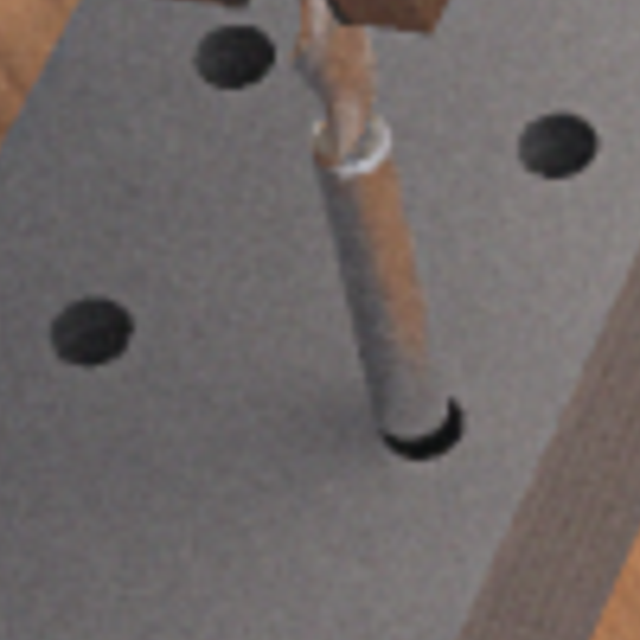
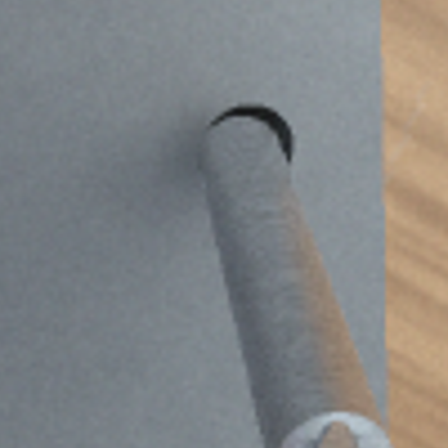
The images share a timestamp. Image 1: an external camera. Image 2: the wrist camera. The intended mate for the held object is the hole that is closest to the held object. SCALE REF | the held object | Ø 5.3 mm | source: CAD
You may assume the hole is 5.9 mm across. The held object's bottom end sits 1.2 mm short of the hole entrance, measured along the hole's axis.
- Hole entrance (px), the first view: [423, 425]
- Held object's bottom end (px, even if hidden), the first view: [411, 410]
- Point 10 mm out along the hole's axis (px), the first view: [405, 347]
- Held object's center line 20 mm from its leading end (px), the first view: [375, 250]
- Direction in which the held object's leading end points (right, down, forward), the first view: [-0.03, 0.54, 0.84]
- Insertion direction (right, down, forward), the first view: [-0.03, 0.54, 0.84]
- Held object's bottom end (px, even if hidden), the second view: [238, 153]
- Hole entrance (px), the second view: [248, 148]
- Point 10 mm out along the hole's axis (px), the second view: [270, 218]
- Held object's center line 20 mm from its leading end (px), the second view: [287, 315]
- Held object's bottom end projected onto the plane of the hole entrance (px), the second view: [235, 145]
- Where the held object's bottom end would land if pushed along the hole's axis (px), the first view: [414, 419]
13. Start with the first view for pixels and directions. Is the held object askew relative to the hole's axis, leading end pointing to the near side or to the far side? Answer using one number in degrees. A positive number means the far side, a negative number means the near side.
0
